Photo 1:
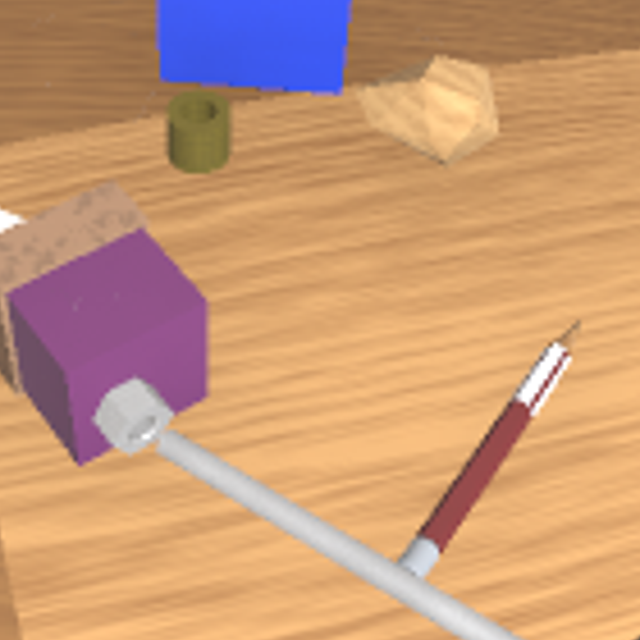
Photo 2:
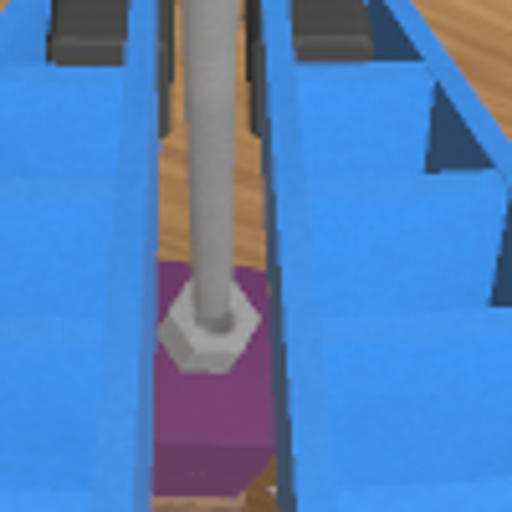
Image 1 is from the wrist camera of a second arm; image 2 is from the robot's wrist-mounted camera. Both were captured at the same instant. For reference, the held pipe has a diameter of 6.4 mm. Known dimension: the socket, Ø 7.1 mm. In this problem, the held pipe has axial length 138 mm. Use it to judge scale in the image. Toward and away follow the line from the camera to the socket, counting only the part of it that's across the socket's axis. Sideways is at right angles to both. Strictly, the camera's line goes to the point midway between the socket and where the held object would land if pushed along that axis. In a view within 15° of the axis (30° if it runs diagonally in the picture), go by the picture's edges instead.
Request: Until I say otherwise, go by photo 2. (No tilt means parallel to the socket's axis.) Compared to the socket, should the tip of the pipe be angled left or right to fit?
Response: Left.
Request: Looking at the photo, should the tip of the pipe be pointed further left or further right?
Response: It should be pointed further left.
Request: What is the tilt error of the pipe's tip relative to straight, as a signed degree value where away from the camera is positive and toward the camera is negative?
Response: +14°
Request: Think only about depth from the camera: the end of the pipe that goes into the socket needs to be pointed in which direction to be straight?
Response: Toward the camera
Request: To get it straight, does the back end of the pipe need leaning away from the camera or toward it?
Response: Away from the camera
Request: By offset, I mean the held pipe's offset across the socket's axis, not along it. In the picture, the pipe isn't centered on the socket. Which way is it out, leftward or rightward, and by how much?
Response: Leftward, 2 mm
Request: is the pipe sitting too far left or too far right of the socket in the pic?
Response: too far left
